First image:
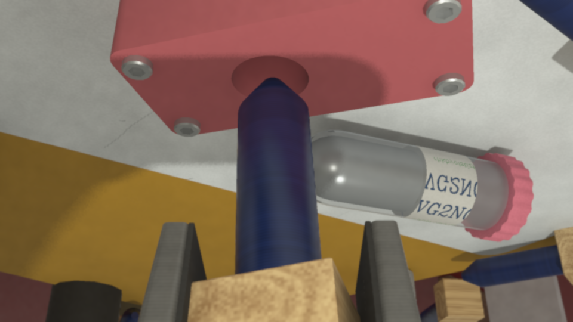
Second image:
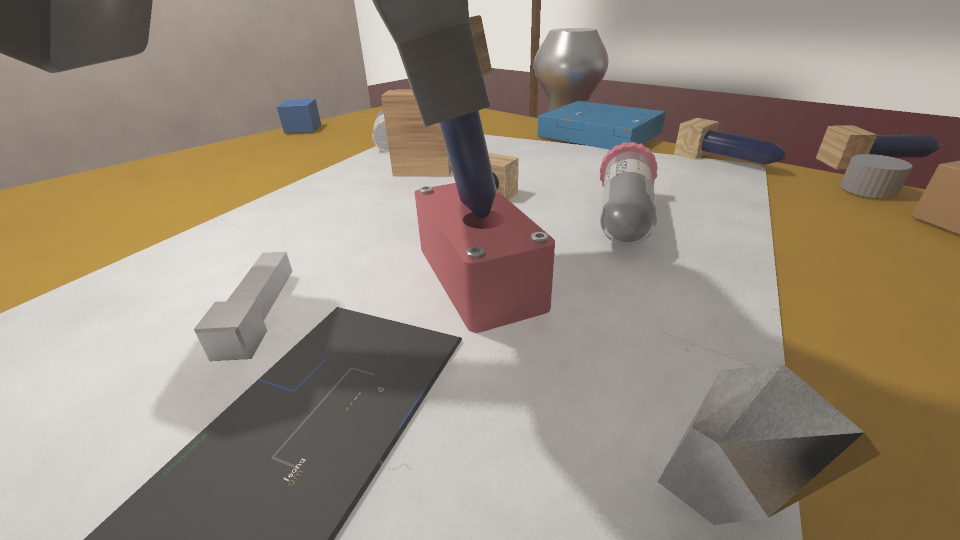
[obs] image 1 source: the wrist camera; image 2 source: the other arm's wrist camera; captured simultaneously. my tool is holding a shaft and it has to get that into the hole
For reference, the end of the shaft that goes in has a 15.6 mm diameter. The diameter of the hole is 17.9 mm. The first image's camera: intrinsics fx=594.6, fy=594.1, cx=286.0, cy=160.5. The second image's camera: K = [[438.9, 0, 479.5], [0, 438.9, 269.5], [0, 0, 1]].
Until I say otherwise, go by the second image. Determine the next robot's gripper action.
Swing the shaft's back end 11° to the right, pivoting on its tip. Then slide it straight in.
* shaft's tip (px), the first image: [272, 85]
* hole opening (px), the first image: [270, 80]
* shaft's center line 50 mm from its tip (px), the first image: [279, 281]
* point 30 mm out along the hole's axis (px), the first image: [268, 198]
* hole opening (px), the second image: [483, 219]
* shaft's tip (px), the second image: [483, 215]
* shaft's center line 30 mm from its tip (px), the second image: [466, 146]
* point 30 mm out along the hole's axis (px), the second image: [481, 148]
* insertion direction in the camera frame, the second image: [0.03, 0.84, 0.54]
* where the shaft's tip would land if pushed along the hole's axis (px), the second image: [483, 218]
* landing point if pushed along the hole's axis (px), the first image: [272, 79]
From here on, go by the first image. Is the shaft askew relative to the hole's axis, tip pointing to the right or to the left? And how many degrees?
left, 2°
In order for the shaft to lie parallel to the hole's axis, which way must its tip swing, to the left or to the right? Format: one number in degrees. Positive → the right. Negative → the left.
2
